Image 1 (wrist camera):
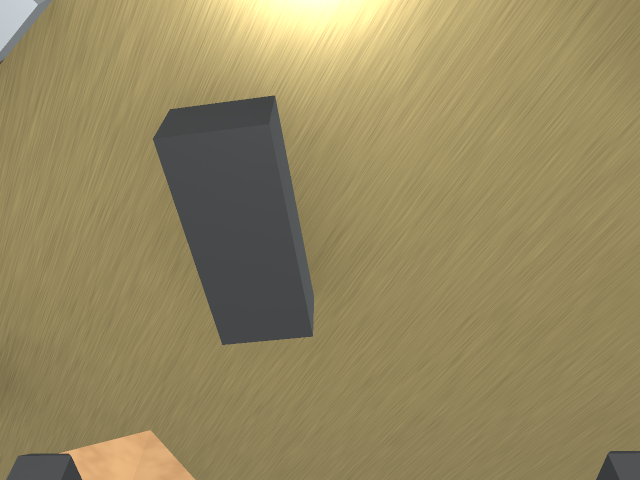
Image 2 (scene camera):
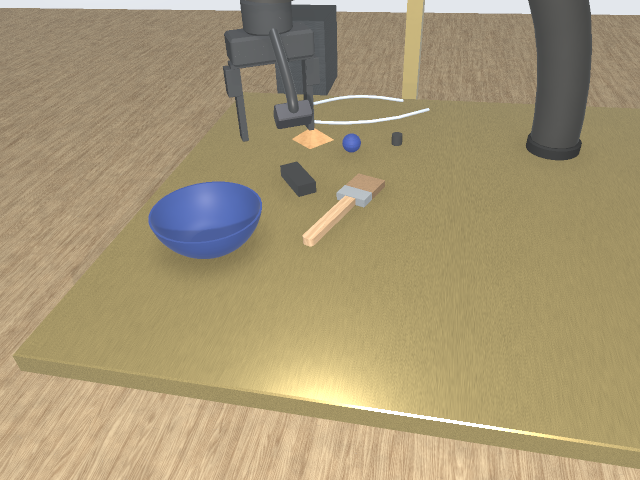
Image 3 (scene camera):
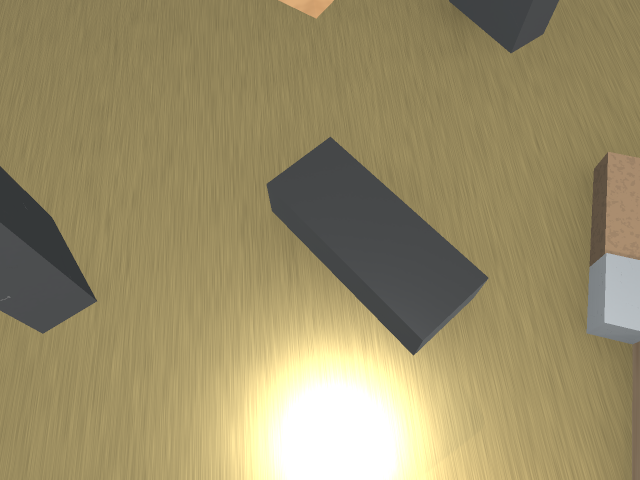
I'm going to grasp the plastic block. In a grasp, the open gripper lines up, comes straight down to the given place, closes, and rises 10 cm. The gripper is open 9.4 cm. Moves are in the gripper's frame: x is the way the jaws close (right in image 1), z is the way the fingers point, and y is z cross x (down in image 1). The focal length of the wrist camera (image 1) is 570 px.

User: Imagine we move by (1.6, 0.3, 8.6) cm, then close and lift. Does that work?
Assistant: No.
